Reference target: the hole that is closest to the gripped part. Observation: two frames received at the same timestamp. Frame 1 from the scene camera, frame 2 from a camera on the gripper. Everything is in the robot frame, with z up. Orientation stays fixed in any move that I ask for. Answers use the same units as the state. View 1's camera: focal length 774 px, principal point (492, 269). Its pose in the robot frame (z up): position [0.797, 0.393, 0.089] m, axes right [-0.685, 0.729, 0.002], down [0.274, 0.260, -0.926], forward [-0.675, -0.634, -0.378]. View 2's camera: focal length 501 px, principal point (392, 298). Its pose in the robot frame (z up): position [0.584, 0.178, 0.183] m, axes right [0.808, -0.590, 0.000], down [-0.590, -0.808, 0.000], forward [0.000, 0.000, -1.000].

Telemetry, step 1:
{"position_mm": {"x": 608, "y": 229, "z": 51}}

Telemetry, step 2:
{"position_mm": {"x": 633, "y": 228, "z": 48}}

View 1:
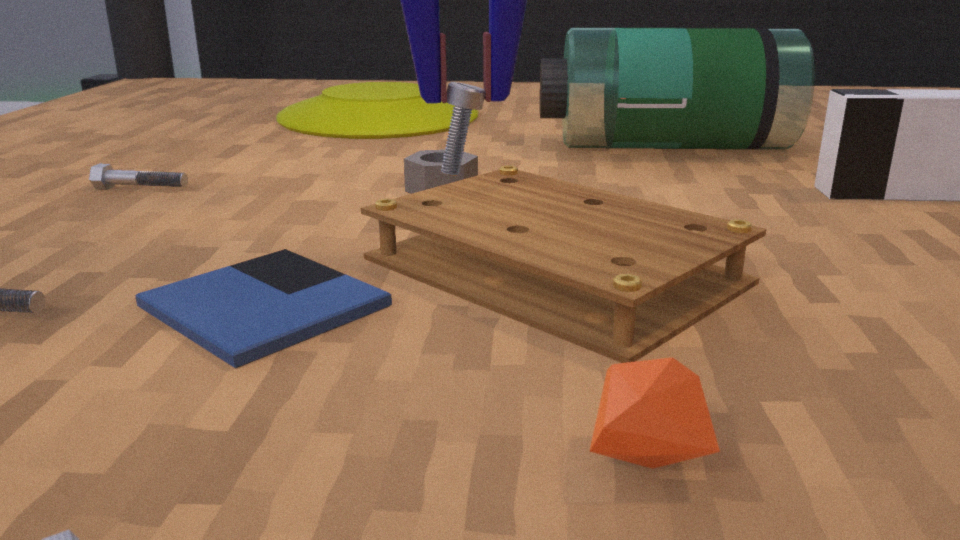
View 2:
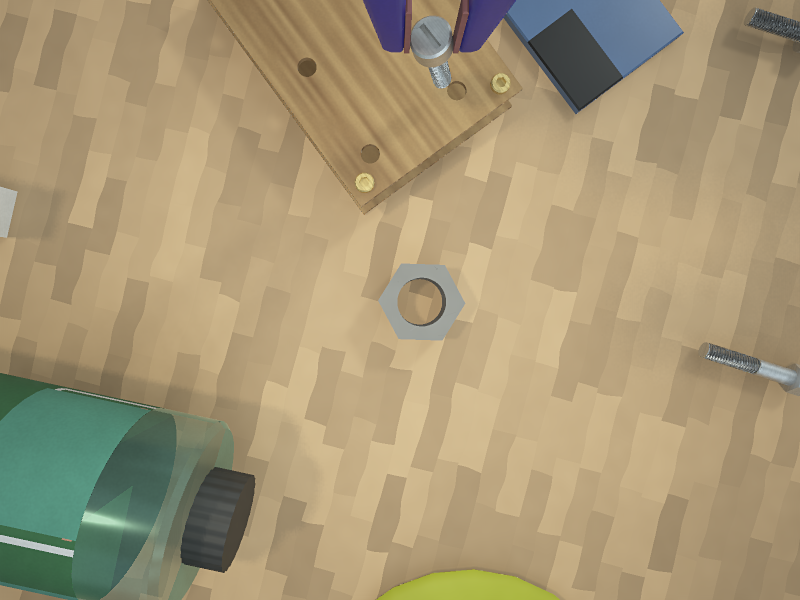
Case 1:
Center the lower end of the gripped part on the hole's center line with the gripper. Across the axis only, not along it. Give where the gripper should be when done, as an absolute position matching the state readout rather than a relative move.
{"x": 638, "y": 225, "z": 48}

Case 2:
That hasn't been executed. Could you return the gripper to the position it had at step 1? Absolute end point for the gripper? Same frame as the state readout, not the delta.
{"x": 608, "y": 229, "z": 51}

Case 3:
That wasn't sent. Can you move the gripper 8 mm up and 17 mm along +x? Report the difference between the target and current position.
{"x": 17, "y": 0, "z": 8}
